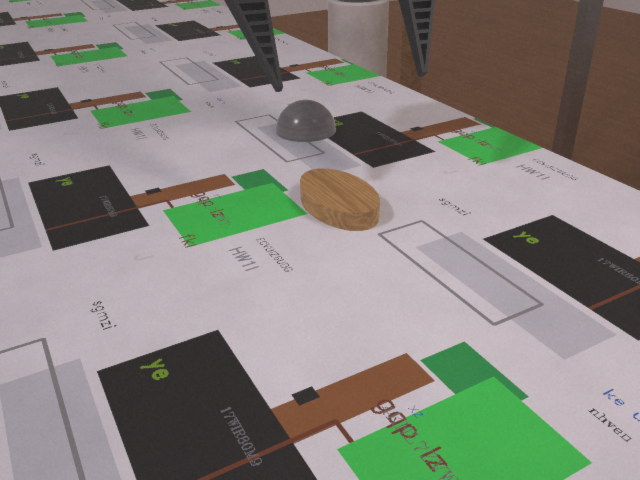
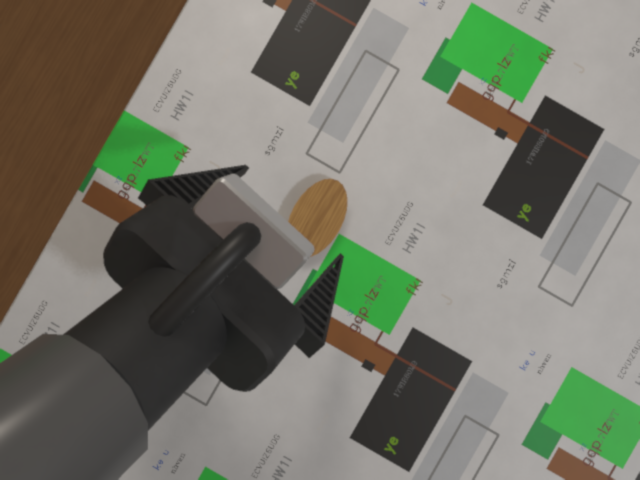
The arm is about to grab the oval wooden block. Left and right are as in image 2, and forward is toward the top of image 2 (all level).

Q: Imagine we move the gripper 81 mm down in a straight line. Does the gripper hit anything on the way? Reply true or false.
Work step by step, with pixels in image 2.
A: Path of the gripper's tip: [292, 213] to [296, 218]
Height above the table: 78 mm to -3 mm
After 76 mm, a finger hits the table at [334, 258].
Answer: true
